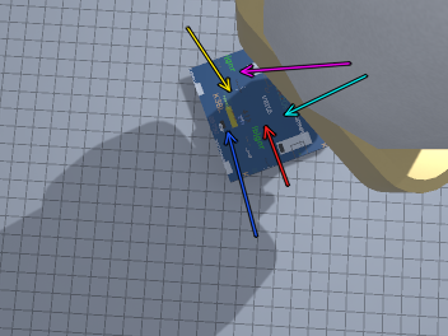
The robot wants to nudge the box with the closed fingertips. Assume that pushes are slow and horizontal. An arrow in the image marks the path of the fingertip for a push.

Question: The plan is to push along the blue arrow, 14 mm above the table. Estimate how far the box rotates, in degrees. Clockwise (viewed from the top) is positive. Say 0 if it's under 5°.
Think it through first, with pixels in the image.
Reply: The push goes from (256, 236) to (228, 132).
In the image, it goes mostly up.
The center of mass is at (259, 108).
The push's line passes left of the center of mass.
Pushing up, left of the center of mass, turns it clockwise.
Answer: 24
